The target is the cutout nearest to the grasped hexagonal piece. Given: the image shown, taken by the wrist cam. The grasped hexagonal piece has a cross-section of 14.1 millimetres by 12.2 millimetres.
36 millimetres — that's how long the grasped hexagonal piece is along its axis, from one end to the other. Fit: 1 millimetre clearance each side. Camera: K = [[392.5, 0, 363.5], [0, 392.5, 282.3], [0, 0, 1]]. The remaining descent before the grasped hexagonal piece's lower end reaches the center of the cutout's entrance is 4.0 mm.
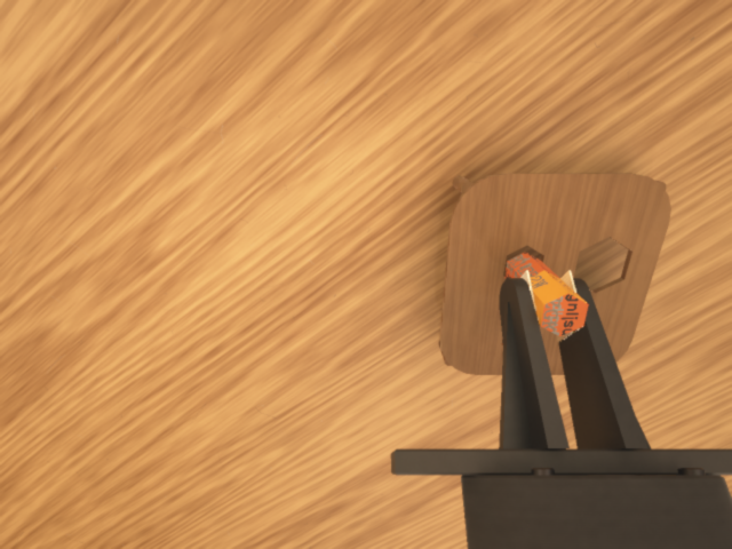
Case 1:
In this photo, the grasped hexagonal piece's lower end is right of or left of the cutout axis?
left

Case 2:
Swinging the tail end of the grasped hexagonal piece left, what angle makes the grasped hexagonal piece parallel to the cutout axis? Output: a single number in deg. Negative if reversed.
-2

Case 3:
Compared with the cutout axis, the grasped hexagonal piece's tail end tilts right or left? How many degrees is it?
left, 2°

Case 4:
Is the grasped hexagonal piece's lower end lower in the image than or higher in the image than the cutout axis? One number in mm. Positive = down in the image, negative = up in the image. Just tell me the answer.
0.1

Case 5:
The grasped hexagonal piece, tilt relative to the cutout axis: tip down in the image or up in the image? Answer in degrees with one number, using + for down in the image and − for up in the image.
0
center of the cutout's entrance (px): (523, 265)
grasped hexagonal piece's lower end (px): (522, 269)
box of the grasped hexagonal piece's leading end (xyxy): [505, 253, 540, 286]
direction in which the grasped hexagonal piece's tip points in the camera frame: [0.04, -0.40, 0.92]
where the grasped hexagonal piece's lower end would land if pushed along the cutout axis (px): (518, 266)
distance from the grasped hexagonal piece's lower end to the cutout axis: 1.8 mm
